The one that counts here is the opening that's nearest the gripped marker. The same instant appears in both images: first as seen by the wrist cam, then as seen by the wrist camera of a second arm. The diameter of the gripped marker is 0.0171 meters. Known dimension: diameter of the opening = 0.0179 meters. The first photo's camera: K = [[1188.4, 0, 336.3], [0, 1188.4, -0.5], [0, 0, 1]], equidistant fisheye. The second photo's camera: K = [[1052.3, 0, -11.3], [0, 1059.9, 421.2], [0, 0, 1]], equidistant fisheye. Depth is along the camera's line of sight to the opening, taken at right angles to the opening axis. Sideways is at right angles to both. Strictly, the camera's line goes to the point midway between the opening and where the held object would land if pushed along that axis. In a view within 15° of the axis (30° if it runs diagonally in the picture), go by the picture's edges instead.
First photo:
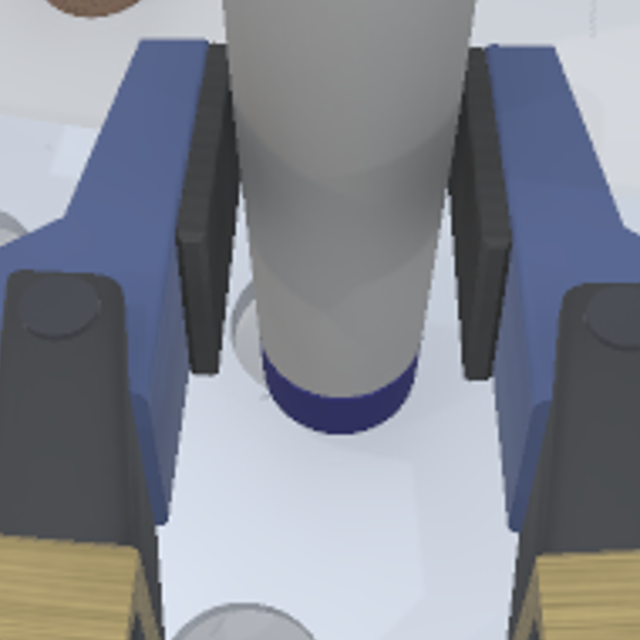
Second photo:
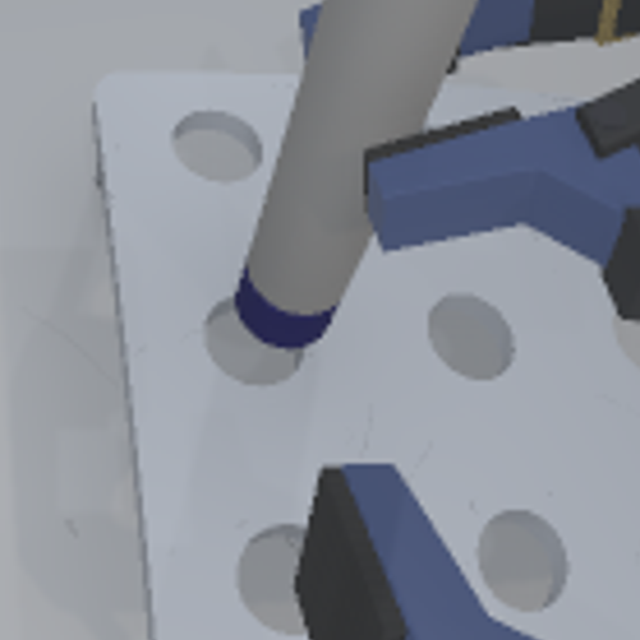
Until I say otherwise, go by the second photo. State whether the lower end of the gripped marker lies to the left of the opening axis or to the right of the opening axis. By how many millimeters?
Right, 2.0 mm
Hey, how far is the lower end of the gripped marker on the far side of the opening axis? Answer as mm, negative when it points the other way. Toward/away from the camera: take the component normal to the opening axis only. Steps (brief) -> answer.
The second photo: leading end at (282, 307), opening at (254, 338)
The first photo: leading end at (339, 367), opening at (306, 327)
Let g be the gap along the axis, d the offset away from the second photo's camera, and s the offset to the right in the second photo
s ≈ 2.0 mm
In the second photo it looks 7.0 mm out along the axis: 0.54 g + 0.84 d - 0.01 s = 7.0
In the first photo it looks -4.8 mm out along the axis: 0.37 g - 0.64 d - 0.67 s = -4.8
Solving: g = 2.4 mm, d = 6.8 mm
Answer: 6.8
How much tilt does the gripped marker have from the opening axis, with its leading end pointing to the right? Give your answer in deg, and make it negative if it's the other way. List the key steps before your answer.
Leading end at (282, 307)
50 mm back along its center line: (356, 117)
If it were straight, that would be at (373, 116)
The difference has a component of 15.3 px to the left
At about 7.52 px/mm, that's 15.3 / 7.52 = 2.0 mm
Its rear end leans asin(2.0 / 50) = 2° that way, so its leading end points to the right
Answer: 2
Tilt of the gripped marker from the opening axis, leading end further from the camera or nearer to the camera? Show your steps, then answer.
Leading end at (282, 307)
50 mm back along its center line: (356, 117)
If it were straight, that would be at (373, 116)
The difference has a component of 7.8 px nearer to the camera
At about 5.15 px/mm, that's 7.8 / 5.15 = 1.5 mm
Its rear end leans asin(1.5 / 50) = 2° that way, so its leading end points further from the camera
Answer: Further
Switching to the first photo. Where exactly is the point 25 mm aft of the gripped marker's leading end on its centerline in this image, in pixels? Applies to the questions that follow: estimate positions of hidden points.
(342, 266)
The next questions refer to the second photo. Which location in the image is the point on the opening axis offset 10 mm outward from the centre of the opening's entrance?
(269, 308)
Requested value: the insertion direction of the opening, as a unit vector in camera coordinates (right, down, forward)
[-0.01, 0.42, 0.91]
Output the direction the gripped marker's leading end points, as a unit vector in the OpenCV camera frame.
[0.04, 0.41, 0.91]
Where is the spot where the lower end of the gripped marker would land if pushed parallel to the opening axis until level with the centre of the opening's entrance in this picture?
(279, 314)
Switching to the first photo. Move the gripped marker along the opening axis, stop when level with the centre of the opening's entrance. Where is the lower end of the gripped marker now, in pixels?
(339, 374)
